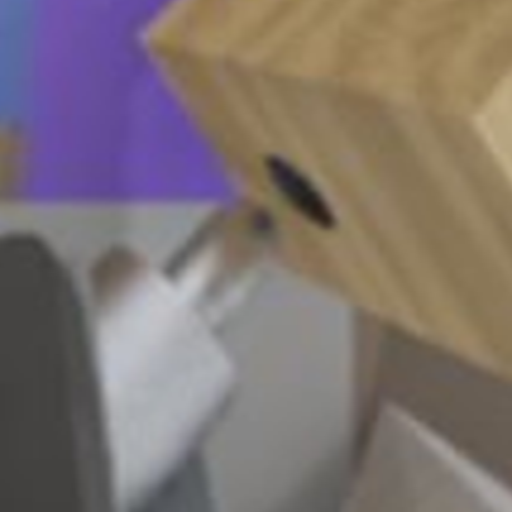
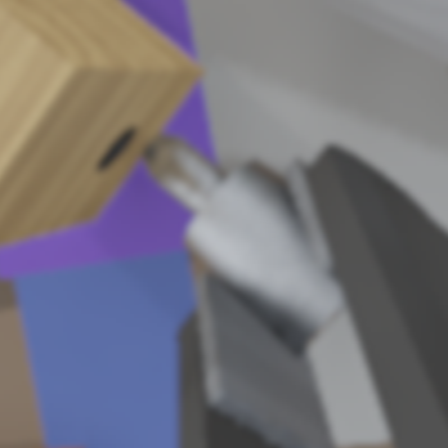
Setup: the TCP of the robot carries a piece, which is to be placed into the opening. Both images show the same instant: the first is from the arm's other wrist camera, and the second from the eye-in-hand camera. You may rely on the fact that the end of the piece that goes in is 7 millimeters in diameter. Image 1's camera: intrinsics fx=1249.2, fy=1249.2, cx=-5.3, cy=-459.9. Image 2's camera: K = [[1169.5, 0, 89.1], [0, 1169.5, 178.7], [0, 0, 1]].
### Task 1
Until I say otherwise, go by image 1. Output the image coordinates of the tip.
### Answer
(264, 217)

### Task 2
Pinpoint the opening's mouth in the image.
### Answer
(299, 192)

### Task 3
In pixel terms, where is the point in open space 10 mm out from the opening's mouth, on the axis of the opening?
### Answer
(226, 274)

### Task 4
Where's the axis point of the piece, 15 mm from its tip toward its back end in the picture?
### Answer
(153, 341)

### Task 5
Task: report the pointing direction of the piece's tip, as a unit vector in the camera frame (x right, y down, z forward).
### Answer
[0.75, -0.49, 0.45]

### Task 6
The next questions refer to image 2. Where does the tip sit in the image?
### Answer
(151, 144)

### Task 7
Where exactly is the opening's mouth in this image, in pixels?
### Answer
(117, 149)

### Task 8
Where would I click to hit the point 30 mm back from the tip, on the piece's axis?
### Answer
(323, 288)

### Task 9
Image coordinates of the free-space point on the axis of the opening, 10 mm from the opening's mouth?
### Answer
(172, 196)

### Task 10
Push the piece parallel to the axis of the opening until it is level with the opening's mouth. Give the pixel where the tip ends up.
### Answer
(139, 134)

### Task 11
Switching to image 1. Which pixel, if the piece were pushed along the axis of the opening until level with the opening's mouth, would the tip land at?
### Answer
(279, 199)

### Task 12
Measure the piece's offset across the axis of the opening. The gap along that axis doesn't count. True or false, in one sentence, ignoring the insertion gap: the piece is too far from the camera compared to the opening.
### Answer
True, it is too far from the camera.

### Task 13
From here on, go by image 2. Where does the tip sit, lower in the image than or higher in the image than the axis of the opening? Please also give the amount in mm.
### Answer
higher, 3 mm
